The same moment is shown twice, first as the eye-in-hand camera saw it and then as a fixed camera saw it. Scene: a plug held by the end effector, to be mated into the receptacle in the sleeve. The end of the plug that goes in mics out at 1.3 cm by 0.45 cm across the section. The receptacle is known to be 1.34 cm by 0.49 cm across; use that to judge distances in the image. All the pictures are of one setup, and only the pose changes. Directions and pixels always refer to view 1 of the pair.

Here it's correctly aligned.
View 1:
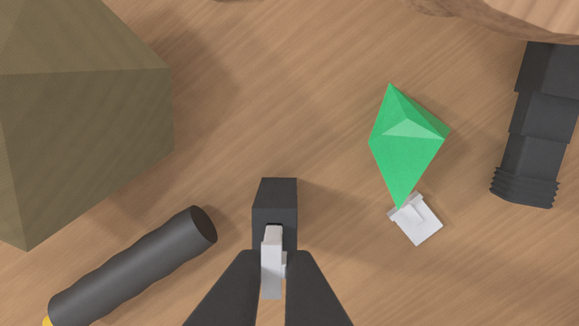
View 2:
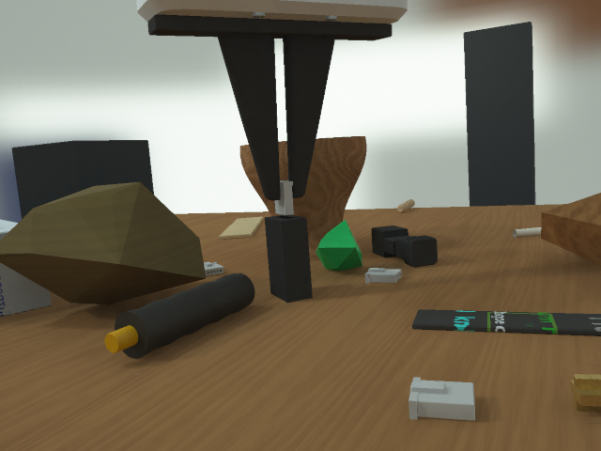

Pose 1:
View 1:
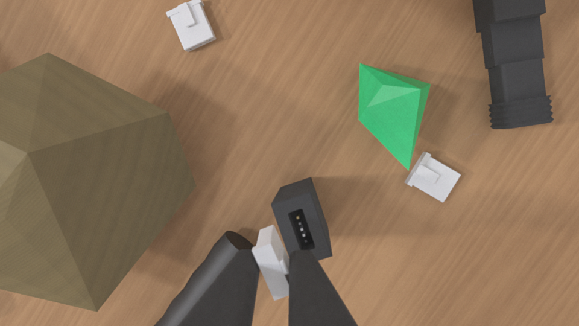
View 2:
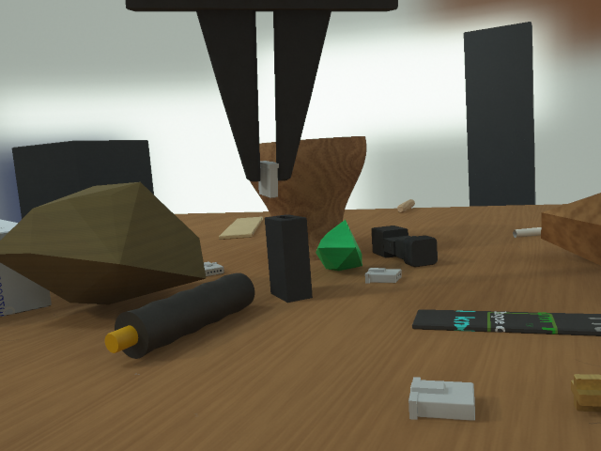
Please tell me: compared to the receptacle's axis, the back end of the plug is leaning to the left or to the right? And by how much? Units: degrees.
2.7 degrees right
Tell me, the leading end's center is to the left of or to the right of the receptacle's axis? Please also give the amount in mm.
7 mm left
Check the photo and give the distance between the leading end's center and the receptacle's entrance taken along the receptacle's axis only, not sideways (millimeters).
11

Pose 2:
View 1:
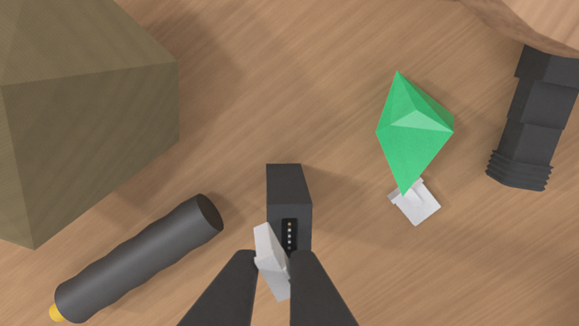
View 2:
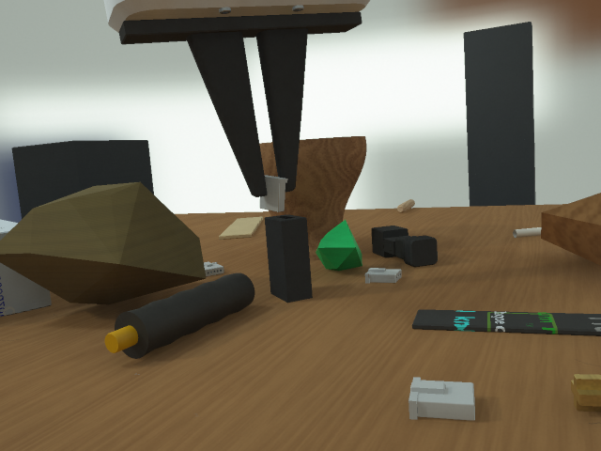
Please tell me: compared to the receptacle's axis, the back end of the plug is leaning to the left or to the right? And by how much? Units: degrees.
4.1 degrees right
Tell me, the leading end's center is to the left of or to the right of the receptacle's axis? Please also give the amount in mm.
6 mm left
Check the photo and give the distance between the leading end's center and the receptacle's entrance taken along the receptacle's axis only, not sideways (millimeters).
4

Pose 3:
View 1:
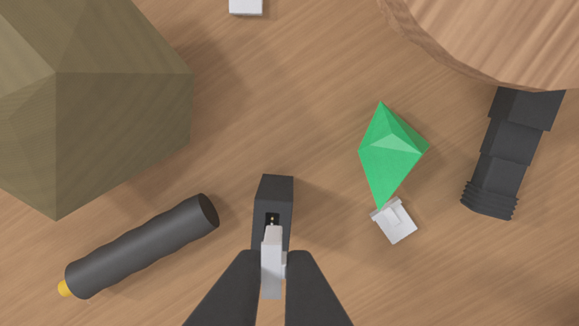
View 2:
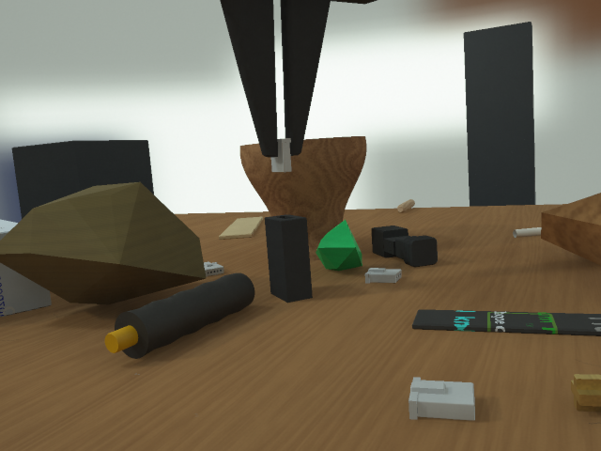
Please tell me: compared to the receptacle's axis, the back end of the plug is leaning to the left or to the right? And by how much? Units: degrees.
0.0 degrees
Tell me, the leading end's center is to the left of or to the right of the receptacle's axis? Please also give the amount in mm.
2 mm right
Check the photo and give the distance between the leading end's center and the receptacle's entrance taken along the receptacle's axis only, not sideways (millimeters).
22

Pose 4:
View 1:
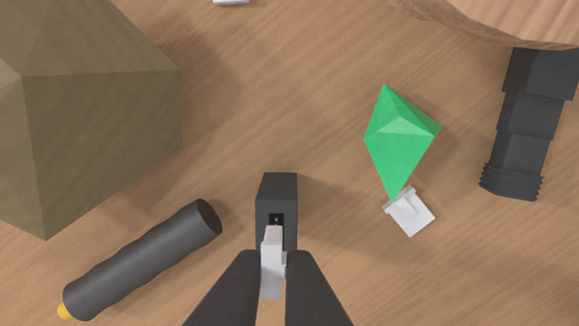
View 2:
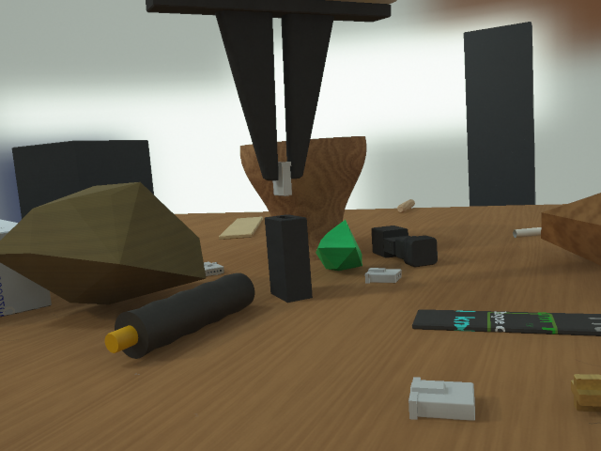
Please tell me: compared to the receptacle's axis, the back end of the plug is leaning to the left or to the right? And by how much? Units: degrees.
0.1 degrees left
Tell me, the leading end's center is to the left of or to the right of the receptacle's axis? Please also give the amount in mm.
0 mm
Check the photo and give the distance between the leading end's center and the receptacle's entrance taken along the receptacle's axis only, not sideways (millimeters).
11
